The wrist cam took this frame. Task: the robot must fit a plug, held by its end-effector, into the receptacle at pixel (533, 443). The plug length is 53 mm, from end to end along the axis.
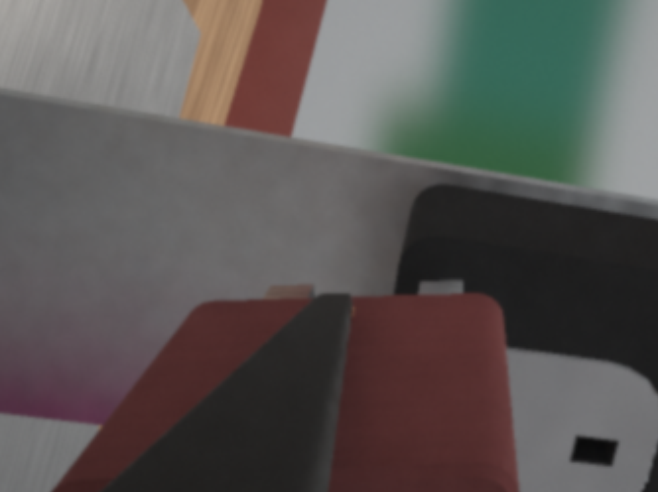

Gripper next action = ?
Turn the plug 11° clockwise, as seen from its tail end. Shift the plug 27 mm to the right and 31 mm away from the viewer. Then slide it straight in.

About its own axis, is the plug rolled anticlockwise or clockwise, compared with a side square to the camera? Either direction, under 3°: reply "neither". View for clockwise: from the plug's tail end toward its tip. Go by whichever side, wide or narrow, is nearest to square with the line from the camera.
anticlockwise

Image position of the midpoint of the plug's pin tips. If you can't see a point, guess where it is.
(368, 293)

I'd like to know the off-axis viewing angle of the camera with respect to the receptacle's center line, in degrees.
36

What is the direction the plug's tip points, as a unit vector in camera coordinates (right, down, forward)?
[-0.07, -0.32, 0.94]

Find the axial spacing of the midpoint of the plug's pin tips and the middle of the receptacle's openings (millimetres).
7

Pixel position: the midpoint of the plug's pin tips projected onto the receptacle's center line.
(536, 467)

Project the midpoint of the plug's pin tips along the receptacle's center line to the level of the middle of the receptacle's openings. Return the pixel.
(373, 276)
